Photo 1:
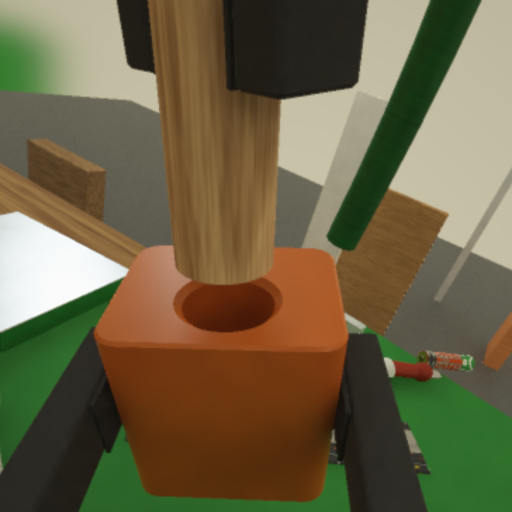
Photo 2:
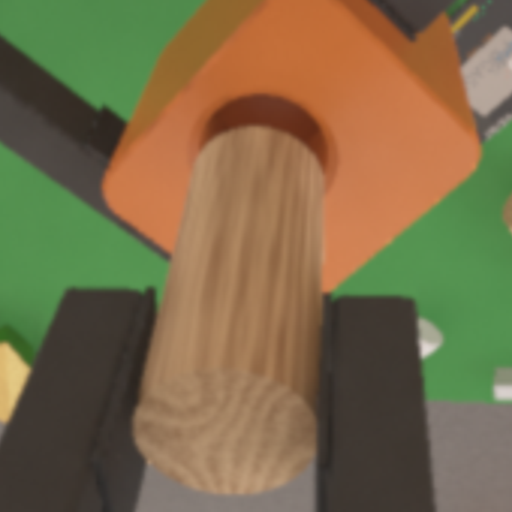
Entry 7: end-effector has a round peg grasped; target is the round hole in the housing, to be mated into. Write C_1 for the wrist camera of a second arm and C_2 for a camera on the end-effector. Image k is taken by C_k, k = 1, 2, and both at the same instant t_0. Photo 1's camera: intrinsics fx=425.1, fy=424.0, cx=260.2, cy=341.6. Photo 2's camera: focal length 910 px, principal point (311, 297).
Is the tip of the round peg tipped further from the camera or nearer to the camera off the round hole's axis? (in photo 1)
Nearer
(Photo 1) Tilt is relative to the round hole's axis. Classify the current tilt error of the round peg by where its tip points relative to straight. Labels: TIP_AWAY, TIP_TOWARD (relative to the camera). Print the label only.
TIP_TOWARD
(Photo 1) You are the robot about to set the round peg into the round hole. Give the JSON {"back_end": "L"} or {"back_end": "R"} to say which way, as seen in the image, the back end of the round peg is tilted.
{"back_end": "R"}
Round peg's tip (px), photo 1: (224, 261)
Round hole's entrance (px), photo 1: (228, 299)
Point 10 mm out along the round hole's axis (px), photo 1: (226, 265)
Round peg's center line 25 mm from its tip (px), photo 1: (221, 154)
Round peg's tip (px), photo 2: (257, 186)
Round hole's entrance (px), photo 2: (262, 158)
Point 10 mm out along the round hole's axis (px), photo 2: (258, 184)
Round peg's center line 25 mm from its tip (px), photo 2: (247, 270)
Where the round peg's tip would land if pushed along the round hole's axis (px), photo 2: (262, 157)
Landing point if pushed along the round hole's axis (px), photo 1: (226, 299)
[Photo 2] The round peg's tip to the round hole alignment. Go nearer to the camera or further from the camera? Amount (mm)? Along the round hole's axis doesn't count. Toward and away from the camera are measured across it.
0 mm
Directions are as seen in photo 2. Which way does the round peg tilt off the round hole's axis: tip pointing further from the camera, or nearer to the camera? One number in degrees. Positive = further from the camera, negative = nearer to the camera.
-3
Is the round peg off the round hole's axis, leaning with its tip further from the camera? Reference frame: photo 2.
No
